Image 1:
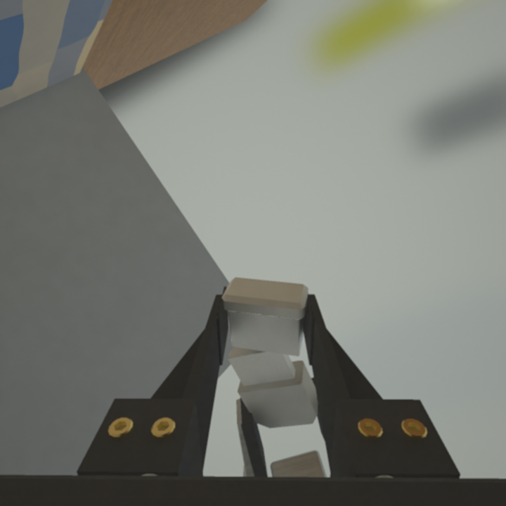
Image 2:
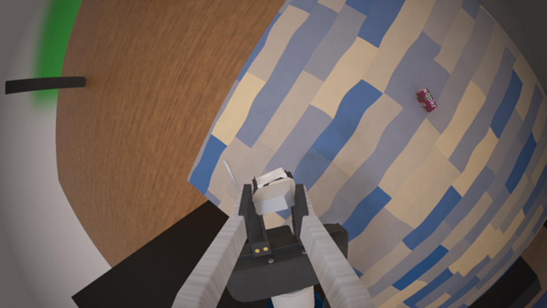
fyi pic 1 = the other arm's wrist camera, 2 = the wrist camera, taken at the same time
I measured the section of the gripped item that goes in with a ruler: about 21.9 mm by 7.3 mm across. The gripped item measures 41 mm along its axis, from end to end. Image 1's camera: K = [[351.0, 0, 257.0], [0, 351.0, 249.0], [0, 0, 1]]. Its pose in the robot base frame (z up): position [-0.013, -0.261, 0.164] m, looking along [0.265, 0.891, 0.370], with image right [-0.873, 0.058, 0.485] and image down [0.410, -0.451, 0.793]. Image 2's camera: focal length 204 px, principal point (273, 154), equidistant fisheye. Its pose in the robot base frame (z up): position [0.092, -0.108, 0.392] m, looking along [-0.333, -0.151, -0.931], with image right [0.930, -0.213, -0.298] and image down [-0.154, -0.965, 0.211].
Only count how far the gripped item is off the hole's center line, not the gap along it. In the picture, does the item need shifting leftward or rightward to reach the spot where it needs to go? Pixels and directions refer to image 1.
It needs shifting rightward.
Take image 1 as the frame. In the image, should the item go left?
No
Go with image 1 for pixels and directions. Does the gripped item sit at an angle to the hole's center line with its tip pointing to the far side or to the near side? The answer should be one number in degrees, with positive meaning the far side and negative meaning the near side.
5
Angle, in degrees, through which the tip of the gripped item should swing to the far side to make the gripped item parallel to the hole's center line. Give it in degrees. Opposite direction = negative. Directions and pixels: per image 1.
-5
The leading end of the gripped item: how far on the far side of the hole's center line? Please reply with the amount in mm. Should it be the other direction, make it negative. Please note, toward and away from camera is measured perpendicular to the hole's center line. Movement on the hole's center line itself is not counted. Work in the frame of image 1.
1.3
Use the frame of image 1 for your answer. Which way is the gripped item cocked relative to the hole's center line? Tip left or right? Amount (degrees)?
left, 19°
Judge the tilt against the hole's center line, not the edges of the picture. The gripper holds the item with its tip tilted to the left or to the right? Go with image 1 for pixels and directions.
The tip is tilted to the left.
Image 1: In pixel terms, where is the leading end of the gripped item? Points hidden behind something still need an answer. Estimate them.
(254, 346)
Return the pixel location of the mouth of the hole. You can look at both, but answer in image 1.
(267, 340)
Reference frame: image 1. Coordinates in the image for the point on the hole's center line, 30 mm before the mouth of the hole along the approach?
(270, 393)
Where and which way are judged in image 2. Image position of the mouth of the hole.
(274, 185)
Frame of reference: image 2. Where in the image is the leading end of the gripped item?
(280, 183)
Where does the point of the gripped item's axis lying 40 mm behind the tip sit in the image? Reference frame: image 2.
(270, 205)
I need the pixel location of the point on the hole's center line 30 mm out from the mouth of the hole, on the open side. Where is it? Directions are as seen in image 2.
(280, 194)
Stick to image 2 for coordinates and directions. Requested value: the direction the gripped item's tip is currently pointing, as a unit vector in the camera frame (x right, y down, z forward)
[0.18, -0.20, 0.96]
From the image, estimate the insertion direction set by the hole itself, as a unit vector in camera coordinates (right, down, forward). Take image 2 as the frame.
[-0.13, -0.07, 0.99]
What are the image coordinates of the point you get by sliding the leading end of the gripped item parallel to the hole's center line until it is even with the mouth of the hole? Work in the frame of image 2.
(279, 182)
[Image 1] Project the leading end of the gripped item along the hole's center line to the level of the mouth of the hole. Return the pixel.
(254, 339)
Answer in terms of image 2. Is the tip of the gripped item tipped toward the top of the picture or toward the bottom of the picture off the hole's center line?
up
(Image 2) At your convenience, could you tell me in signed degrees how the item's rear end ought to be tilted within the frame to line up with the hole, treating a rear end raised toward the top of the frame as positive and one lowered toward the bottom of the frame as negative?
+8°
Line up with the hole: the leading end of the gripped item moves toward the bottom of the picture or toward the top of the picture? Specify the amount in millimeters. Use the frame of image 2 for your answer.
down, 1.9 mm
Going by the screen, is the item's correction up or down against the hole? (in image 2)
The correction is down on the screen.
